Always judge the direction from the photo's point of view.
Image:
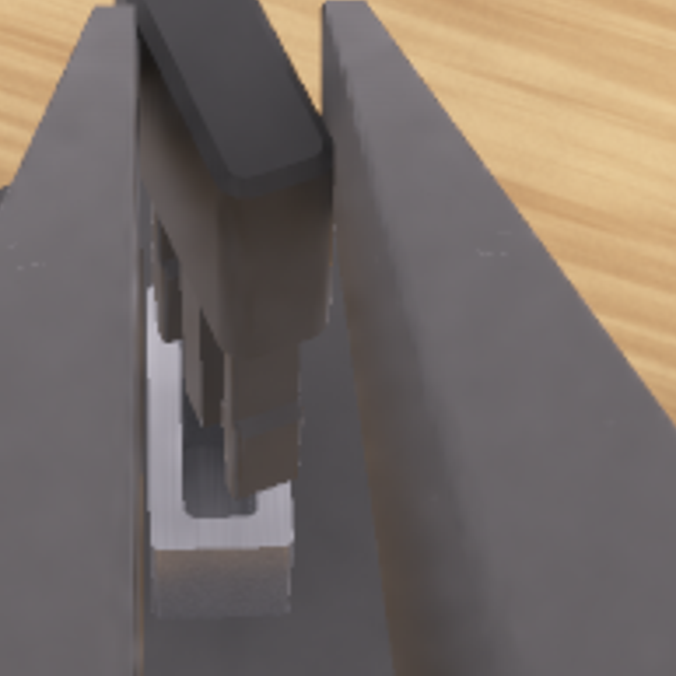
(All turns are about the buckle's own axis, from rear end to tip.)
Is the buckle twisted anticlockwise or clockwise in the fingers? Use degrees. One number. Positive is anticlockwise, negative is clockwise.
20

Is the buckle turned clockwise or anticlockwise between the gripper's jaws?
Anticlockwise
